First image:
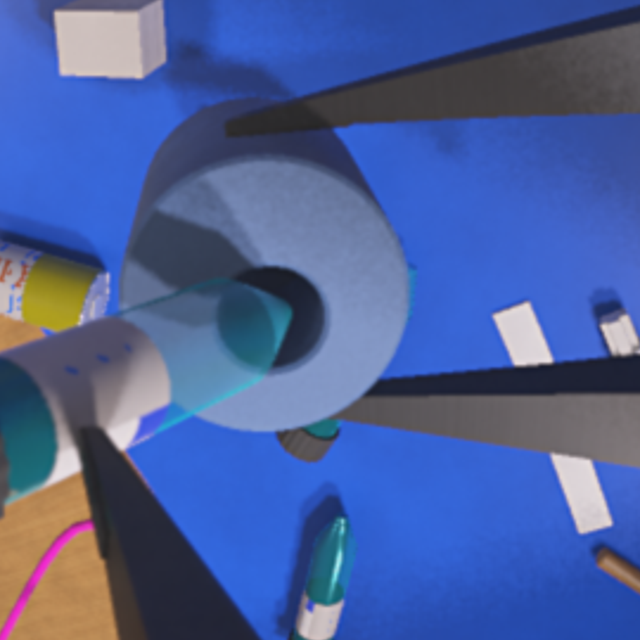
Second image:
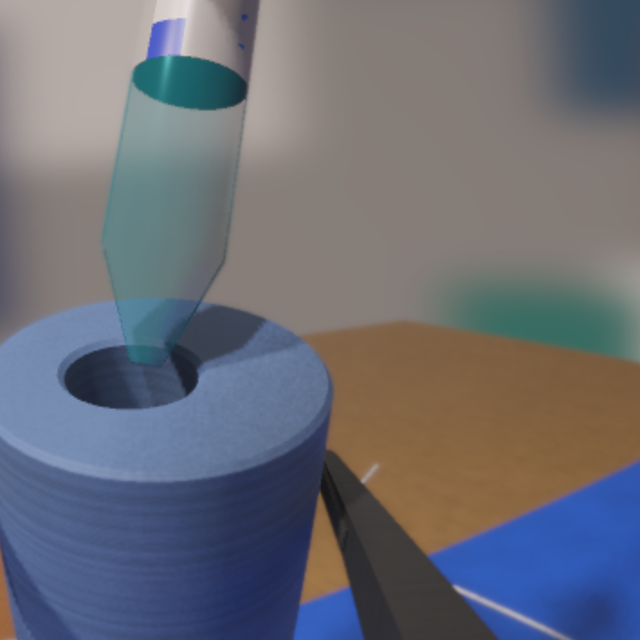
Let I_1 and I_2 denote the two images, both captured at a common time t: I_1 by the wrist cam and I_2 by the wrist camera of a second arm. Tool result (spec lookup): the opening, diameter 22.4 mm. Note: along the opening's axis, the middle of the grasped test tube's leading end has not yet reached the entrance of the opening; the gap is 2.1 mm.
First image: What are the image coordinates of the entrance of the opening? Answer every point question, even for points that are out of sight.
(271, 319)
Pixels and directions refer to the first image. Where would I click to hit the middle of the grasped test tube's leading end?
(280, 311)
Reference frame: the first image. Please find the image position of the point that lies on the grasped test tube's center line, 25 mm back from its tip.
(208, 342)
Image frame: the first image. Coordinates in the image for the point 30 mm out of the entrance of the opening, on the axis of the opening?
(278, 386)
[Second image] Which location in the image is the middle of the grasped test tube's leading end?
(145, 364)
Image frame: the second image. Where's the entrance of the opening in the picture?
(131, 370)
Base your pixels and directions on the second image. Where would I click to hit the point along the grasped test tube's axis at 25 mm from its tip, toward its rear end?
(168, 216)
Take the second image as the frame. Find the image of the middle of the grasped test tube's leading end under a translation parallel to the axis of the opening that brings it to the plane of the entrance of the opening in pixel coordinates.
(145, 376)
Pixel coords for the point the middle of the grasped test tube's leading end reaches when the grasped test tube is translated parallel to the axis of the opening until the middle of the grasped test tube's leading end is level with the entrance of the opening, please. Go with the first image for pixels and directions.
(279, 307)
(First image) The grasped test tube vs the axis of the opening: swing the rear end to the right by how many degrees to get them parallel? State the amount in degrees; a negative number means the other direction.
+33
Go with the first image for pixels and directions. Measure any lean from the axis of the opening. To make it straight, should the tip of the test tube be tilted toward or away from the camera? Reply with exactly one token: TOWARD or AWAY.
TOWARD
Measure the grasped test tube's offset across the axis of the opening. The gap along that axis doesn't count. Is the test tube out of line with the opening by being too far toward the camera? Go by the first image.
Yes
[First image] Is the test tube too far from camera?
No
